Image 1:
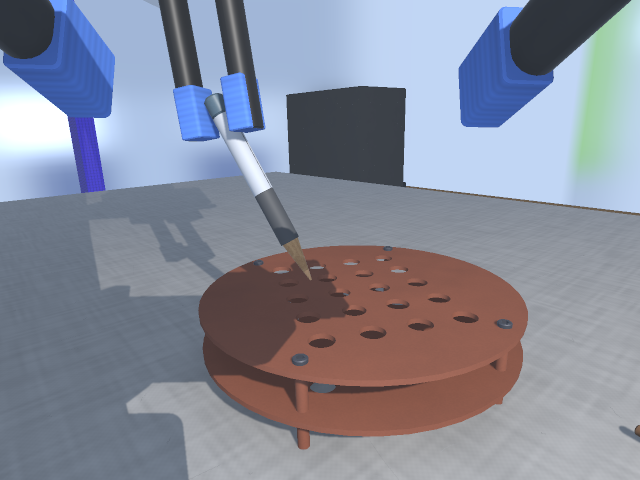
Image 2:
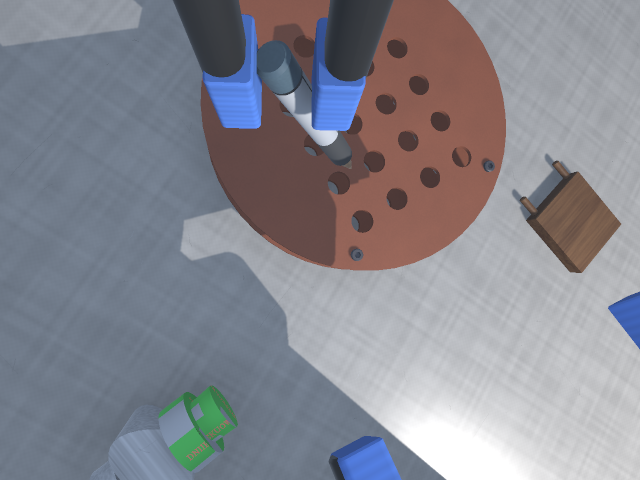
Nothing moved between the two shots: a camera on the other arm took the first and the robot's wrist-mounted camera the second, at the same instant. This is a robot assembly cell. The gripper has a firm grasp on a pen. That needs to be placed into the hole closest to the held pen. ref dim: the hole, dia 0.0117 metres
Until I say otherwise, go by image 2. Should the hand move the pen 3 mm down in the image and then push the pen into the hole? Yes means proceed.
No. Tilt the pen's tail end 29° right, pivoting on its leading end. Then make that move, and guide it straight in.
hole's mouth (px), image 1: [308, 317]
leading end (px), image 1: [311, 279]
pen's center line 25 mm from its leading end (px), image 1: [284, 231]
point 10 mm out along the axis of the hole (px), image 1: [307, 297]
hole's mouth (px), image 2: [339, 183]
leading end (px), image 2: [350, 168]
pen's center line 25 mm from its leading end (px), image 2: [338, 151]
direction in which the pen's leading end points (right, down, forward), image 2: [0.29, 0.10, 0.95]
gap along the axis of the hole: 17 mm
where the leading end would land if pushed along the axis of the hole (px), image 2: [340, 176]
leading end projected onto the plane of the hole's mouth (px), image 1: [312, 314]
